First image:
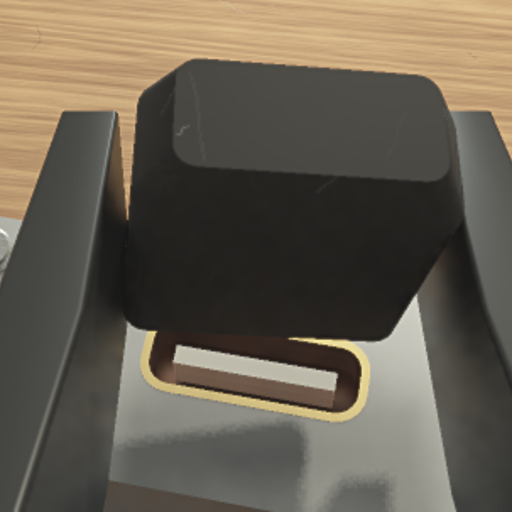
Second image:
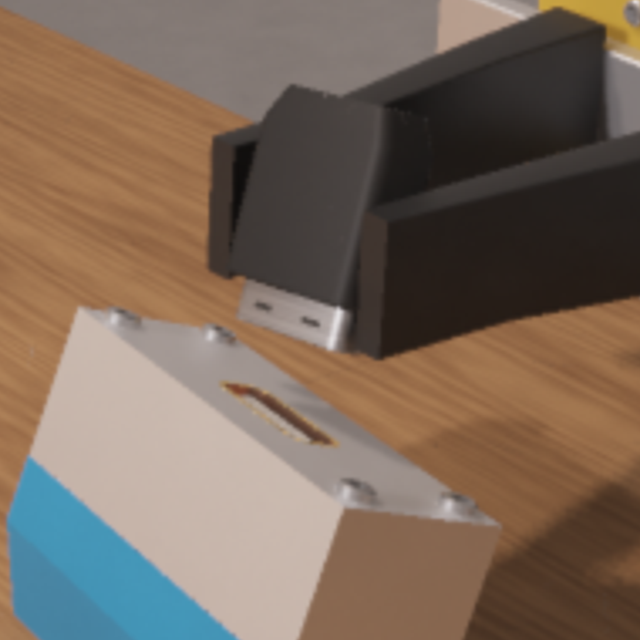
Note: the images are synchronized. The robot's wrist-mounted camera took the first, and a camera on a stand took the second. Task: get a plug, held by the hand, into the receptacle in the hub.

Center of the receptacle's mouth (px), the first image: x=254, y=365
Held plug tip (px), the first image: x=250, y=304
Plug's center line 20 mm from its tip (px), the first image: x=277, y=223
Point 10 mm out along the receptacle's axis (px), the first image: x=254, y=332
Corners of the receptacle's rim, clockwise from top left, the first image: x=159, y=316, x=364, y=351, x=355, y=417, x=143, y=379
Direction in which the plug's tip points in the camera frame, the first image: [-0.13, 0.55, 0.83]
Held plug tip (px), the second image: x=298, y=336
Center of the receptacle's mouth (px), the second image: x=278, y=413
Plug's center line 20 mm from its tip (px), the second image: x=328, y=215
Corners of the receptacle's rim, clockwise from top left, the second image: x=218, y=381, x=259, y=388, x=340, y=446, x=297, y=440
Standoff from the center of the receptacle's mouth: 13 mm
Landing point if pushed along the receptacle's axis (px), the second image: x=271, y=413
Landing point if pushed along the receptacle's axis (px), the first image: x=251, y=351
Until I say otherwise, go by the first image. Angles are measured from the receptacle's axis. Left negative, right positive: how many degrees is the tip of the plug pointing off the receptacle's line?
-8°
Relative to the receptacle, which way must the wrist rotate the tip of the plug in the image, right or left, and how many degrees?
Right, 8 degrees
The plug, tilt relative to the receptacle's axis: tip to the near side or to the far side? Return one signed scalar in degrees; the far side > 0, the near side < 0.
1
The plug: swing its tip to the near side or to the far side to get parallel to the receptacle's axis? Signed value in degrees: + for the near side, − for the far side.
1
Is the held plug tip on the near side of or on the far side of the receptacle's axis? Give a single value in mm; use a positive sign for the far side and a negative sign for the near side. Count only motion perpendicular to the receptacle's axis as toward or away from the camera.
2
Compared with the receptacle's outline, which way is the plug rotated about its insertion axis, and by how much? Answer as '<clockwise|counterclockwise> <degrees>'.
counterclockwise 11
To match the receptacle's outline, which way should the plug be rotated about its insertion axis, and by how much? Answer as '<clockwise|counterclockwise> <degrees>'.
clockwise 11
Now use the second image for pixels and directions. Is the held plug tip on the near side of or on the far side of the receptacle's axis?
Near side
